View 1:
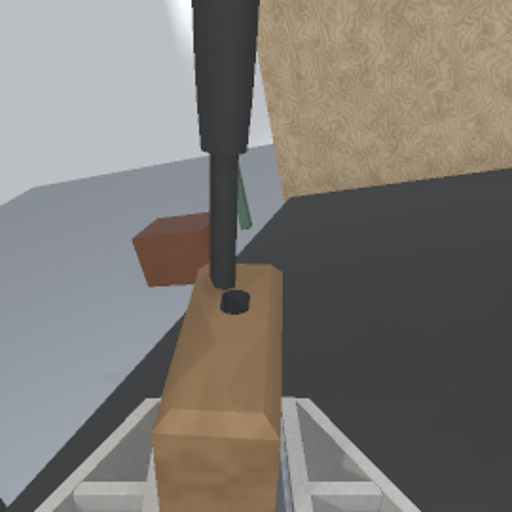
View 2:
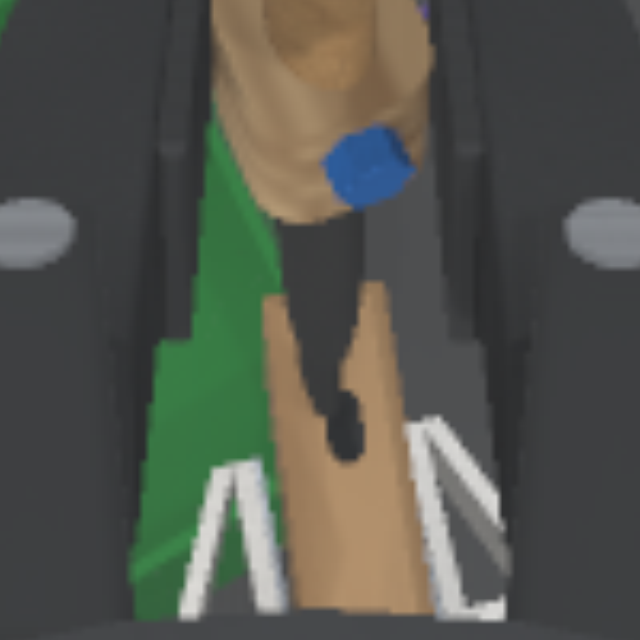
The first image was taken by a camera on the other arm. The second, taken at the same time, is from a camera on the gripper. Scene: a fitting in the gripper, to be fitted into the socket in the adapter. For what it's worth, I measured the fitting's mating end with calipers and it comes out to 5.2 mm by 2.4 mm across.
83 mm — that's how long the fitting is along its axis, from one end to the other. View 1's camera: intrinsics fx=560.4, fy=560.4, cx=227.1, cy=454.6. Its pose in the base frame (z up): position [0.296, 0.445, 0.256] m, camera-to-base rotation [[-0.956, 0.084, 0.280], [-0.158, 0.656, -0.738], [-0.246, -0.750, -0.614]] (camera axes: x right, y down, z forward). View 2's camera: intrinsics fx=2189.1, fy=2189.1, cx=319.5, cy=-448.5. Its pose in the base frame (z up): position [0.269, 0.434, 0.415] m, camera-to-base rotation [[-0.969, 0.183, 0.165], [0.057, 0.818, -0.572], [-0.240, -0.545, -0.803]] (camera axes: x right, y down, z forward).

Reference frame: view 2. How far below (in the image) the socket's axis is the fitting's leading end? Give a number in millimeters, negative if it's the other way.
-2.7
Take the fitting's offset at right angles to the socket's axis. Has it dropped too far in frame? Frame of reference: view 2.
No
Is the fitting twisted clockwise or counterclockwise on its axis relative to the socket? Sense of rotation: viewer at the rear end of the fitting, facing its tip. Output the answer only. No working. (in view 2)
Counterclockwise
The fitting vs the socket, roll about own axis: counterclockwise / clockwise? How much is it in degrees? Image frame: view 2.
Counterclockwise, 14 degrees
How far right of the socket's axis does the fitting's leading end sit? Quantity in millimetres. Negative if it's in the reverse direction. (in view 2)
-2.0
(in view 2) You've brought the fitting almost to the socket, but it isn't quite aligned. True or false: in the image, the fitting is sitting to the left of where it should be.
True
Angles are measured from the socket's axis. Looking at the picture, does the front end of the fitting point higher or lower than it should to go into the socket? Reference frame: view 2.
lower
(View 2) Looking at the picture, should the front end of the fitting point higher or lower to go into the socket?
higher
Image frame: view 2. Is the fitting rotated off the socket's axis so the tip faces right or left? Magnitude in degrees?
Right, 1 degree
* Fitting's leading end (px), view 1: (222, 282)
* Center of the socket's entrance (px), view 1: (235, 301)
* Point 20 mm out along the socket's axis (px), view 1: (238, 78)
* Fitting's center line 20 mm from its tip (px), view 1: (224, 60)
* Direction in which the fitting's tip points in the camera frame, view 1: [-0.02, 0.82, 0.58]
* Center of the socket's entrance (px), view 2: (344, 426)
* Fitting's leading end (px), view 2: (320, 388)
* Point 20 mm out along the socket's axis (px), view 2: (349, 356)
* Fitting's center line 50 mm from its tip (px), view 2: (320, 101)
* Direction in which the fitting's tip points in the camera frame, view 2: [0.00, 0.66, 0.75]
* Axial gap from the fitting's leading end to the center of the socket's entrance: 0.8 mm
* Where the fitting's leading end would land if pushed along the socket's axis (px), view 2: (319, 391)
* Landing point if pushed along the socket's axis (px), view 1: (222, 289)
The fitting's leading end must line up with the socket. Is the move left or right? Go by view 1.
Right
